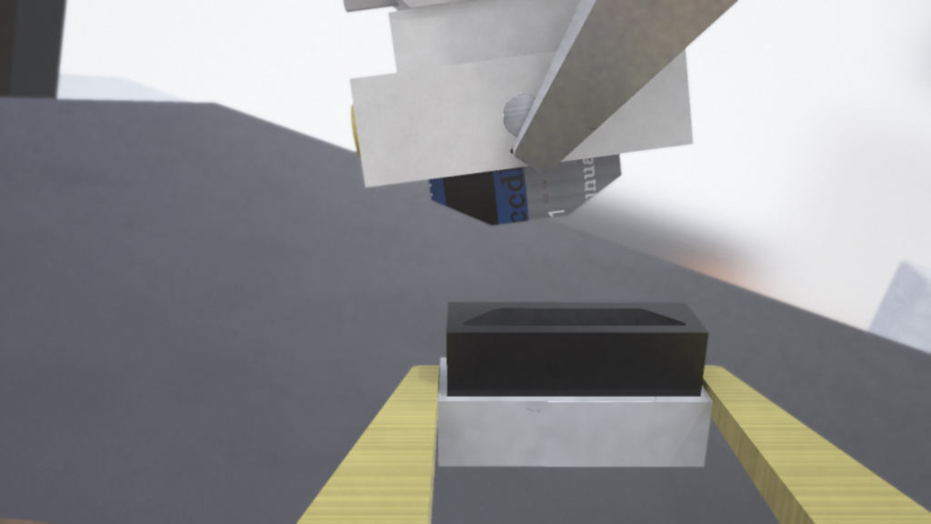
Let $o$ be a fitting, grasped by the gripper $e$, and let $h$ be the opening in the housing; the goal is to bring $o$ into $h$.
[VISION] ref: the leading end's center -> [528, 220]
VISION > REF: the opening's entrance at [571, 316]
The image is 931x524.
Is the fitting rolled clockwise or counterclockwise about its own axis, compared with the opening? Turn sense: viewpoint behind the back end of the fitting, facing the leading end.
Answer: counterclockwise
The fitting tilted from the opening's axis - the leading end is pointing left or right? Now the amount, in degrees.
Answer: right, 9°
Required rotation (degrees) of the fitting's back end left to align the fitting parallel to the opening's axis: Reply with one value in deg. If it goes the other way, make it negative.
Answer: -9
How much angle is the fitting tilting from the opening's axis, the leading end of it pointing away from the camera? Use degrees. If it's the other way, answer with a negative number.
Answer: -9
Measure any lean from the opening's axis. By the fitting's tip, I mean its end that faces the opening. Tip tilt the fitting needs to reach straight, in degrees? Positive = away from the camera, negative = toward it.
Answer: +9°
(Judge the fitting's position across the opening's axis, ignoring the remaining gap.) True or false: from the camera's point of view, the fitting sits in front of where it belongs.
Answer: False
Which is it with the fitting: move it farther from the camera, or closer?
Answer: Move it closer to the camera, 21 mm.
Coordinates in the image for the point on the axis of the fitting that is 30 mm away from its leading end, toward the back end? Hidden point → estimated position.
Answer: [510, 62]
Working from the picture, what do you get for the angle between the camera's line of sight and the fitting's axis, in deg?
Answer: 84°
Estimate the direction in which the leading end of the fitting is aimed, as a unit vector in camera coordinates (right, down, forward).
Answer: [0.13, 0.98, 0.15]
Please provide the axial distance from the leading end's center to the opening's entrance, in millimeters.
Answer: 11 mm
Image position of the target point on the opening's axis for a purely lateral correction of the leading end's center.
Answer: [575, 256]
